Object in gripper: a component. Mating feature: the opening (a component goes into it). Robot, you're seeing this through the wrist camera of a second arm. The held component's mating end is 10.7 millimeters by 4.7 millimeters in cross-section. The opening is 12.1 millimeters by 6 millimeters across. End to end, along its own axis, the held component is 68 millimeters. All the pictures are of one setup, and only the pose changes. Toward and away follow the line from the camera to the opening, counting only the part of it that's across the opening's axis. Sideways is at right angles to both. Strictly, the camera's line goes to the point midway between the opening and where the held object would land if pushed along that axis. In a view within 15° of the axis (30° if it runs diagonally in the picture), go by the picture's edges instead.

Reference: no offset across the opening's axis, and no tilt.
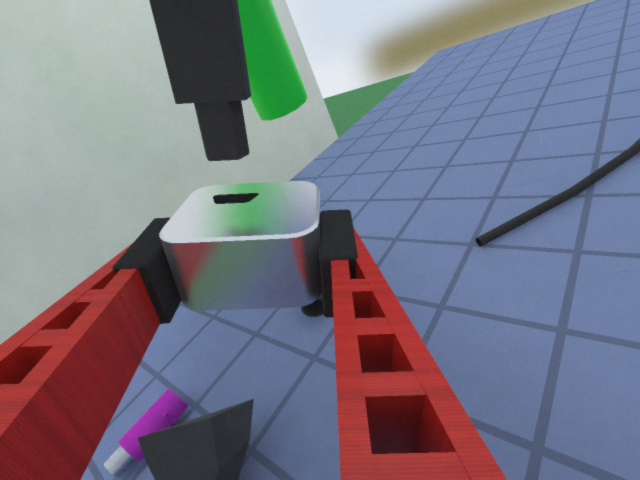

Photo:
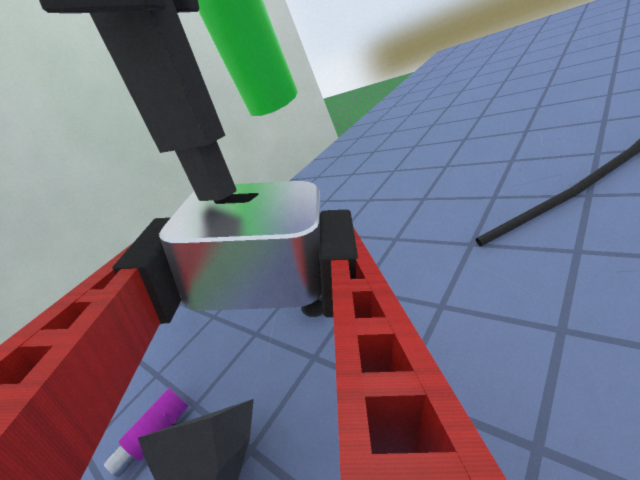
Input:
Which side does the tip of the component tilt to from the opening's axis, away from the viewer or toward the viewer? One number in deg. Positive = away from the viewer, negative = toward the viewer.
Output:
-3.7

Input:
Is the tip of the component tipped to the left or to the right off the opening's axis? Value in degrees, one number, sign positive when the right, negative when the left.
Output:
10.9

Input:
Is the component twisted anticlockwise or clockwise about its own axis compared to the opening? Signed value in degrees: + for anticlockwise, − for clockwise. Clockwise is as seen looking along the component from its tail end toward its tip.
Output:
-24.4

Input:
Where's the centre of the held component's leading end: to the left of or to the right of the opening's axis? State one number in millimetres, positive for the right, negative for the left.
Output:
-4.3
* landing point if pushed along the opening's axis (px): [217, 205]
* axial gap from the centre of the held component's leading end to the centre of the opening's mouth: 2.4 mm

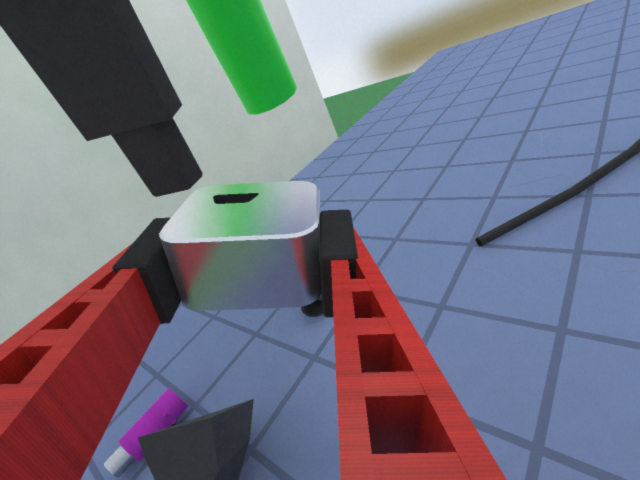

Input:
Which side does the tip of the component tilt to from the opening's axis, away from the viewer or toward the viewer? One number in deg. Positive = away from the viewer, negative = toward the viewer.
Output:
6.6

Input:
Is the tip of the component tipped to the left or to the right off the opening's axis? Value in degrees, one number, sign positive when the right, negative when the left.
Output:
13.7

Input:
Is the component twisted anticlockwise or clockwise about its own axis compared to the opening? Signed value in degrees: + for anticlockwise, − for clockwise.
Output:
0.0

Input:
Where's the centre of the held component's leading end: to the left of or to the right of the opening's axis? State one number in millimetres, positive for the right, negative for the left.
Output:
-11.4
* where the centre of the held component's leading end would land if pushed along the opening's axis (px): [189, 236]
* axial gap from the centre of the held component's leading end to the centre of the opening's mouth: 11.0 mm

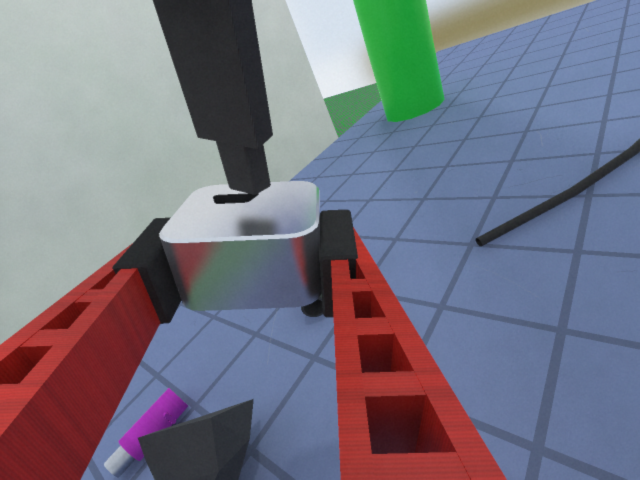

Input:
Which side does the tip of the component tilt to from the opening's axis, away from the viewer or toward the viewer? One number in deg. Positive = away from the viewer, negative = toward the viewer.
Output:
13.0

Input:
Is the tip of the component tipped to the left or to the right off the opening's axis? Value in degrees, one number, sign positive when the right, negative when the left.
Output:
3.5

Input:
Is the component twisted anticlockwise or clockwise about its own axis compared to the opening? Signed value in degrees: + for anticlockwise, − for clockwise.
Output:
-24.2

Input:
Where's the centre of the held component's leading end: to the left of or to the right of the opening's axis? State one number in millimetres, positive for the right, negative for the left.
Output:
3.6
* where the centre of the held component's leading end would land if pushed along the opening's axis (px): [250, 204]
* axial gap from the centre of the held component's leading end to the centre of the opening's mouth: 4.5 mm
